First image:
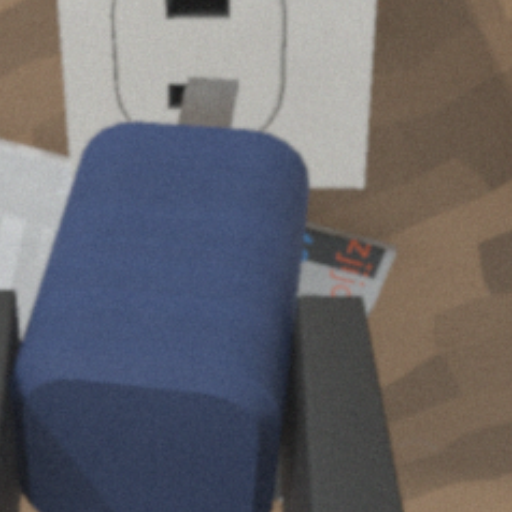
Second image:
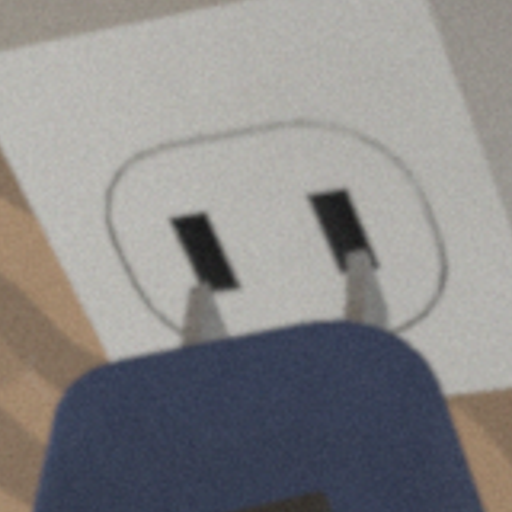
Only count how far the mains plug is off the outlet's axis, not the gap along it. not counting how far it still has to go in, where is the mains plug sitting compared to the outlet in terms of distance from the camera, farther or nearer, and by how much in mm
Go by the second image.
nearer, 5 mm
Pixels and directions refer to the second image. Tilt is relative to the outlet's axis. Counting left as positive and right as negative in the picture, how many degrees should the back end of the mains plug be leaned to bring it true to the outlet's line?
9.2°
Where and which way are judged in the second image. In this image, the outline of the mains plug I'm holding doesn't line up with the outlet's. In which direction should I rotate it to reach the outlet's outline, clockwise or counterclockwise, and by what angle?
Counterclockwise, 3.3°.
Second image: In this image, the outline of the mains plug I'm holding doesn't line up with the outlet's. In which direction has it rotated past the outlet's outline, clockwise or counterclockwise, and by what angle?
Clockwise, 3.3°.
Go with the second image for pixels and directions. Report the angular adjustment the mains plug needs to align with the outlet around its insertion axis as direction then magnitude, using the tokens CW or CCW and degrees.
CCW 3.3
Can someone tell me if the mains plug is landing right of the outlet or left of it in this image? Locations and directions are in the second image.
It's landing right of it.
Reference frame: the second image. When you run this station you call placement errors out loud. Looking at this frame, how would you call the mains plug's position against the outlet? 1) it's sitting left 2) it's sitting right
2
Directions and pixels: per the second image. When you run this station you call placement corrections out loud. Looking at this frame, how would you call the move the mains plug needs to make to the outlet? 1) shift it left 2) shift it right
1
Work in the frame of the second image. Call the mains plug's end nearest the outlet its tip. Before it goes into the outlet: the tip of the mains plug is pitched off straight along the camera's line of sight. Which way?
Away from the lens
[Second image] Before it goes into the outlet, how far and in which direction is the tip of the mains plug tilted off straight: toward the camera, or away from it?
3.5° away from the camera
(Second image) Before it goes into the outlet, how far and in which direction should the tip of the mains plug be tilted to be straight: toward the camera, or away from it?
3.5° toward the camera
